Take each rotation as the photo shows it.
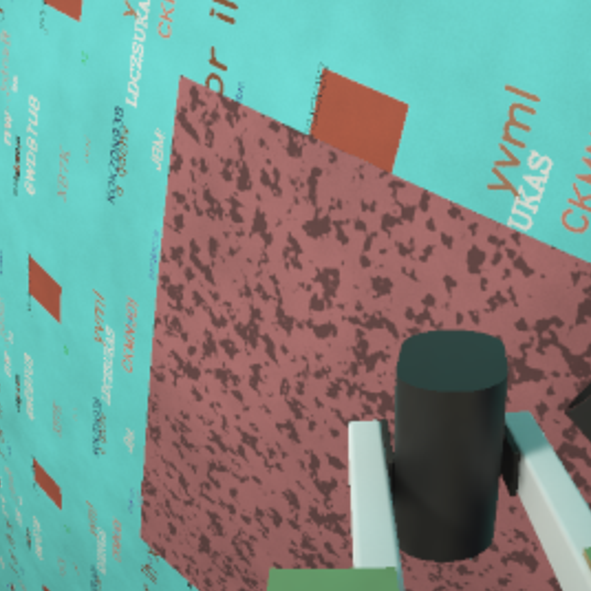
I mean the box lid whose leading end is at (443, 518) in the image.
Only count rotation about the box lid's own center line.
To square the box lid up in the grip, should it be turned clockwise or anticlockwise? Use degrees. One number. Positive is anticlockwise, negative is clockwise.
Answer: 10
